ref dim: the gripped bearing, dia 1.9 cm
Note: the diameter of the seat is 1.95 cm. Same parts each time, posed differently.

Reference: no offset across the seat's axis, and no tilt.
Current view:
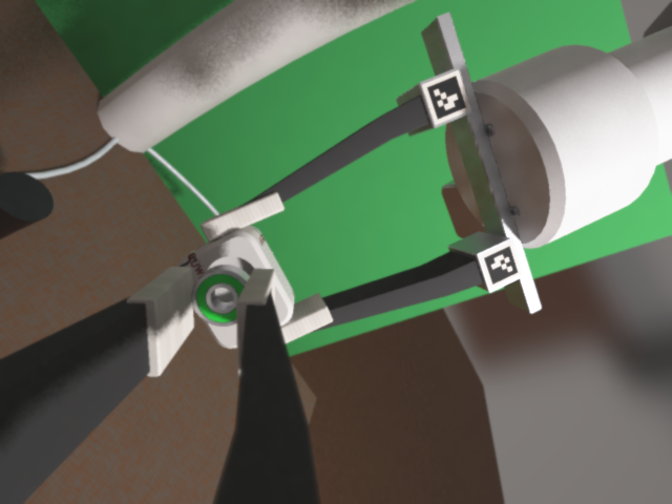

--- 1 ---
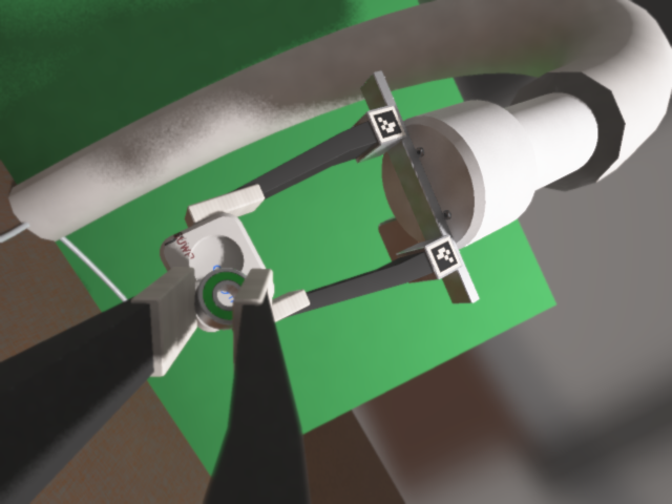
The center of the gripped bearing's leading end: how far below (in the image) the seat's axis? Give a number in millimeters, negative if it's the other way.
14.3

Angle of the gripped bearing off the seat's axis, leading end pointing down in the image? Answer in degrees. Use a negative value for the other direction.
20

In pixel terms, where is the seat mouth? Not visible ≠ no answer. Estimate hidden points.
(216, 260)

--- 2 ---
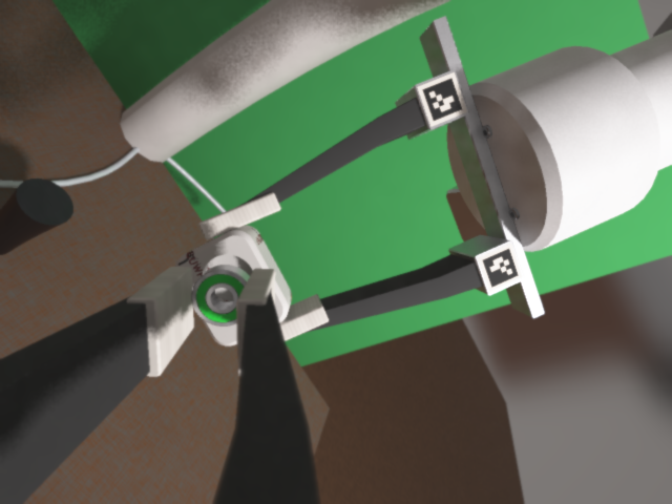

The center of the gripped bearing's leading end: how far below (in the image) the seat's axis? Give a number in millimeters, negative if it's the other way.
0.2

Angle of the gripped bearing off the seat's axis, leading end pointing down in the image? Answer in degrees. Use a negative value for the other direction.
-2

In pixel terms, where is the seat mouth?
(228, 281)
